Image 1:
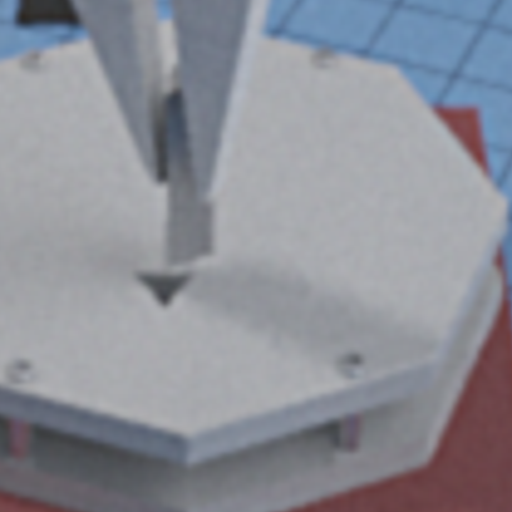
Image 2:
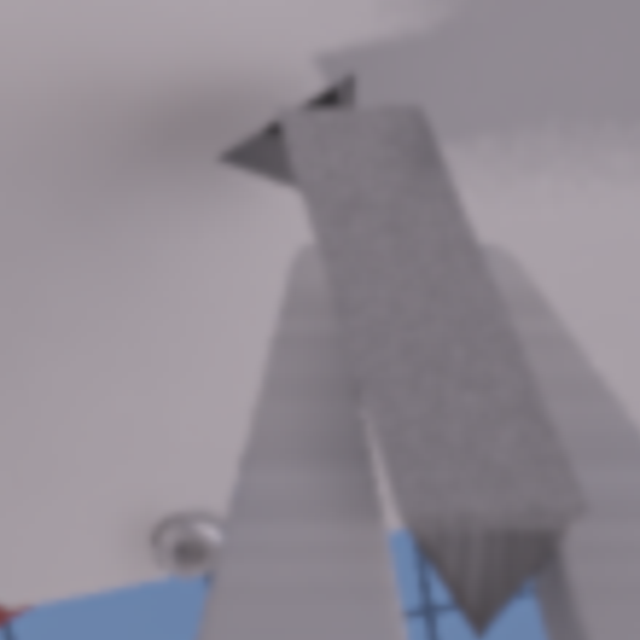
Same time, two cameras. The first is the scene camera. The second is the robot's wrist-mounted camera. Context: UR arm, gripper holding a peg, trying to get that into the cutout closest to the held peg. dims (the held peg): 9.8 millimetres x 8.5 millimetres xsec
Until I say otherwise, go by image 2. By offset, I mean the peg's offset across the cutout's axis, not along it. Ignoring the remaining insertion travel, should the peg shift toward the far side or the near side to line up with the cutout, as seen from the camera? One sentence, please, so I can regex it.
It should shift toward the far side.

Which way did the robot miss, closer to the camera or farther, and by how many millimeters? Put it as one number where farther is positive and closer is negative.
-3.3 mm

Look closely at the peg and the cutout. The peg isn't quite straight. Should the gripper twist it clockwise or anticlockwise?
anticlockwise

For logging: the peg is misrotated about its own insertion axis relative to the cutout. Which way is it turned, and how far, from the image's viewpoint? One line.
clockwise 35 degrees

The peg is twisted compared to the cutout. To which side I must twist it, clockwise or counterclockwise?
Counterclockwise

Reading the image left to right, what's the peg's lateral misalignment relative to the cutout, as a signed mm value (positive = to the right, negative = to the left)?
+2.5 mm
